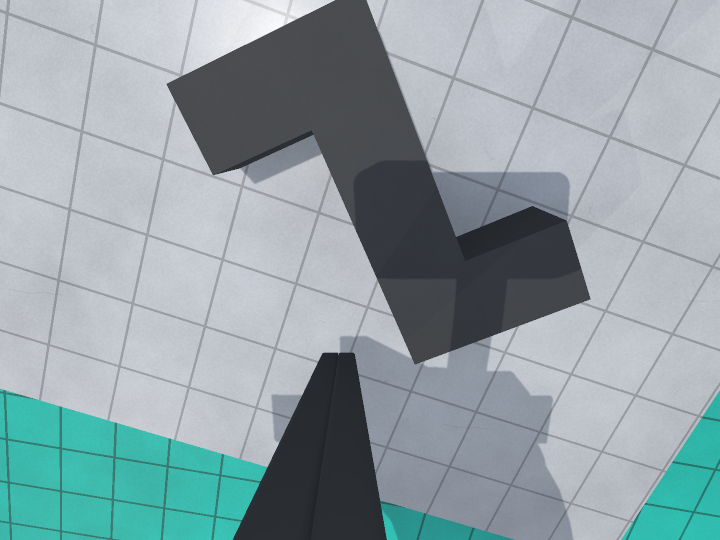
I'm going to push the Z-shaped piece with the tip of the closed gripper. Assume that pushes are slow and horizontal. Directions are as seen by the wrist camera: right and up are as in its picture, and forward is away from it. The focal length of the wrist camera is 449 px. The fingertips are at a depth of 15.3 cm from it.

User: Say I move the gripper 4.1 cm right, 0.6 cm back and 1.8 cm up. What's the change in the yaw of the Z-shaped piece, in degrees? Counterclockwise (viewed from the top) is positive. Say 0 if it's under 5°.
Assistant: 19

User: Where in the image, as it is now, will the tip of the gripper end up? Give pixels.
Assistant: (463, 310)
